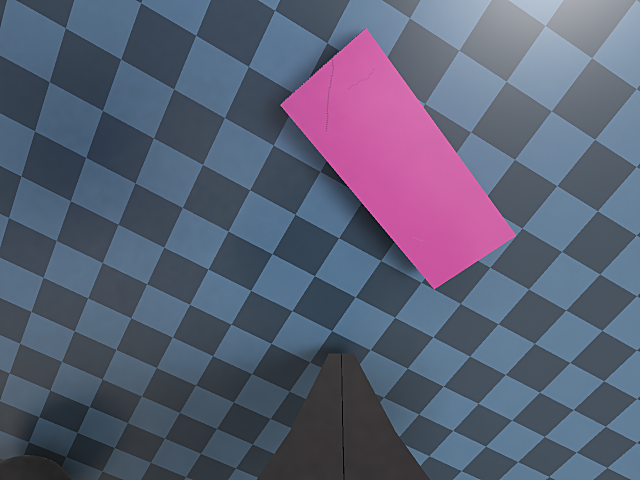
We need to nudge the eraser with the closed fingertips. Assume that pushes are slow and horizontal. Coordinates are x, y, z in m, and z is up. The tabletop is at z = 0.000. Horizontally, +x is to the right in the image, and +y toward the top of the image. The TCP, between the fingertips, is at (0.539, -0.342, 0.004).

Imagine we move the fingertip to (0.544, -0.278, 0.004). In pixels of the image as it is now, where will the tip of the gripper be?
(367, 121)

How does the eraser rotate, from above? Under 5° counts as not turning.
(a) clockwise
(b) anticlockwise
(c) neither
a
